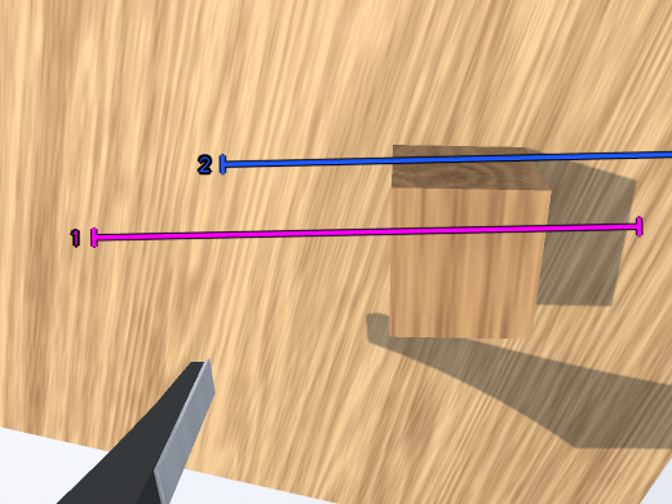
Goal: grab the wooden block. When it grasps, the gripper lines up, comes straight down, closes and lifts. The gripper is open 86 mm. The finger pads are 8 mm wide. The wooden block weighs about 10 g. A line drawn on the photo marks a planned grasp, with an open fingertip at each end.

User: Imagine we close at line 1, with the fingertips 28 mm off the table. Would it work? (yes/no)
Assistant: no
